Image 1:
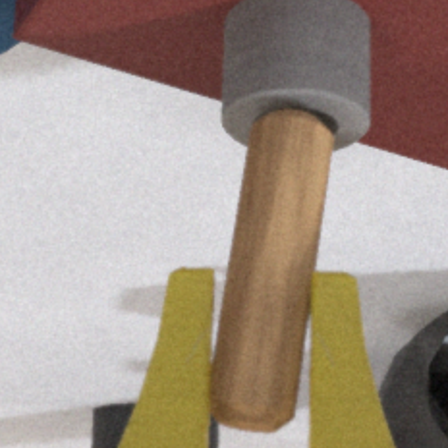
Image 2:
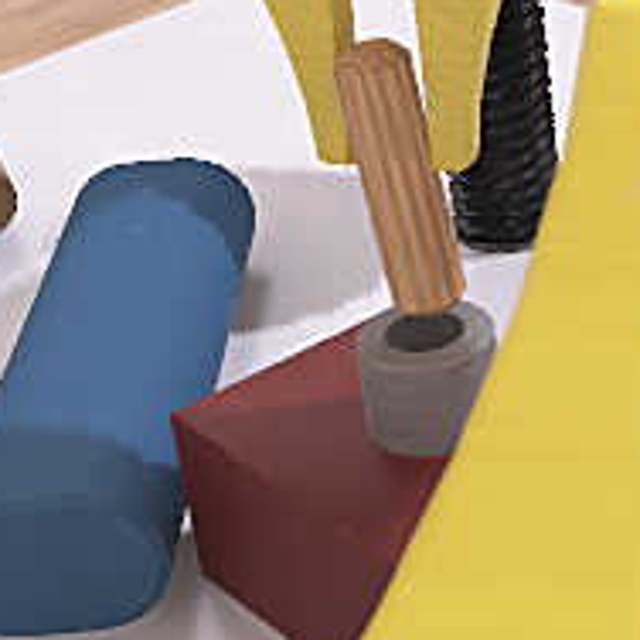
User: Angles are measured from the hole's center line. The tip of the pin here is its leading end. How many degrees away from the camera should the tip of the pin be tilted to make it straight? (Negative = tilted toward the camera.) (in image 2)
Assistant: 4°
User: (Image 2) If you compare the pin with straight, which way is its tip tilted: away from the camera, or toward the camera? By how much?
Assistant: Toward the camera, 4 degrees
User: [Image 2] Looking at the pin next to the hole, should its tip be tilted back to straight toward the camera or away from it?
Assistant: Its tip should be tilted back away from the camera.
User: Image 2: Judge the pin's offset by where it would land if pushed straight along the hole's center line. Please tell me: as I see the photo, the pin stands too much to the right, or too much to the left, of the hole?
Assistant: Too much to the right
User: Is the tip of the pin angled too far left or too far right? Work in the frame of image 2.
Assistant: Too far right
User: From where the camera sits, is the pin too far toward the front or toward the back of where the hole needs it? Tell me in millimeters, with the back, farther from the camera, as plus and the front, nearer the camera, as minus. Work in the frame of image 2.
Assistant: +4 mm
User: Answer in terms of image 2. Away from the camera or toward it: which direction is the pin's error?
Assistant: Away from the camera.
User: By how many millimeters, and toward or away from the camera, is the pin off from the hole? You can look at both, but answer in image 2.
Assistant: 4 mm away from the camera.
